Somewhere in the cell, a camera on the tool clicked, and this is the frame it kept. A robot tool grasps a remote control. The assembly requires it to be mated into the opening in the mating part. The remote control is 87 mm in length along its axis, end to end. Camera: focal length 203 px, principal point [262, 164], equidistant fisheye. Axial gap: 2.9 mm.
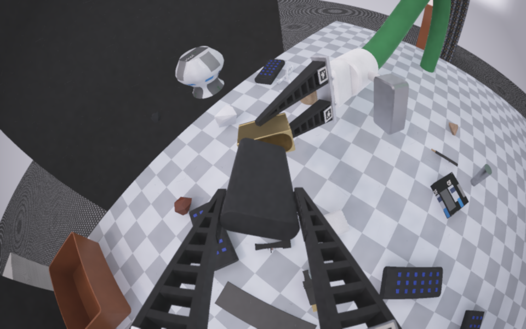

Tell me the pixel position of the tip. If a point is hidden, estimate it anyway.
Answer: [262, 149]

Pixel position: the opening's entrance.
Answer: [266, 147]

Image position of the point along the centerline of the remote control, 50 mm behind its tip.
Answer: [261, 184]

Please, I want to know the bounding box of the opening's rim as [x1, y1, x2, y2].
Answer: [241, 133, 292, 160]

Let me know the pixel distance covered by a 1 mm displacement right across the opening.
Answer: 1.2

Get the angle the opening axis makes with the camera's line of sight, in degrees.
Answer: 36°

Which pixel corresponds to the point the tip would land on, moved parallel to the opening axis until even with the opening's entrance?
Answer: [261, 147]

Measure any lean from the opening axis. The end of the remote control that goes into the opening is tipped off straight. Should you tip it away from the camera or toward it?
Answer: toward

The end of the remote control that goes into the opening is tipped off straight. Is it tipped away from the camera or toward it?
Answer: away

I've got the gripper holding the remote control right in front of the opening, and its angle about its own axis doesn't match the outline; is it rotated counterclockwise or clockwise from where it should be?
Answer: It's rotated 31° clockwise from where it should be.

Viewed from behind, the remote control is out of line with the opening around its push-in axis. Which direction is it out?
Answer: Clockwise

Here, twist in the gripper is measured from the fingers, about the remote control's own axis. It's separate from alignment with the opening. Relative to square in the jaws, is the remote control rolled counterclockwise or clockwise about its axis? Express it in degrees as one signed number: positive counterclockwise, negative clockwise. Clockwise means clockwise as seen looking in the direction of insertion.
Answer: -15

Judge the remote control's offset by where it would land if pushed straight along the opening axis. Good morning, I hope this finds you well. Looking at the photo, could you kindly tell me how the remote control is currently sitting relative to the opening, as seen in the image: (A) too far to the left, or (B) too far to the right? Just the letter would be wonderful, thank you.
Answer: A

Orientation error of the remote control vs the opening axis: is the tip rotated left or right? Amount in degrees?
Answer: right, 2°

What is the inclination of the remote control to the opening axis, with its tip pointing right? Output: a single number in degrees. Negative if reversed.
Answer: 2
